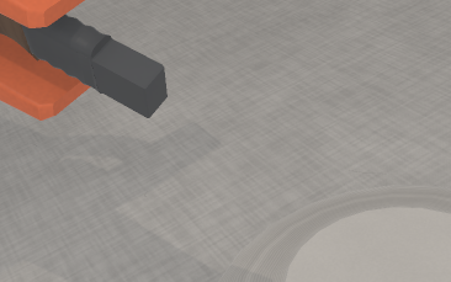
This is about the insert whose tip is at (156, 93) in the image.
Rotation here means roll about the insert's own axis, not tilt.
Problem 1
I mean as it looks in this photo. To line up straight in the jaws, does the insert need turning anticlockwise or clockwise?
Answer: clockwise
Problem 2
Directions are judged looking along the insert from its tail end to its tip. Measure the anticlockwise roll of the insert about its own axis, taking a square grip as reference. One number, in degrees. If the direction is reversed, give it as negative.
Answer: -13
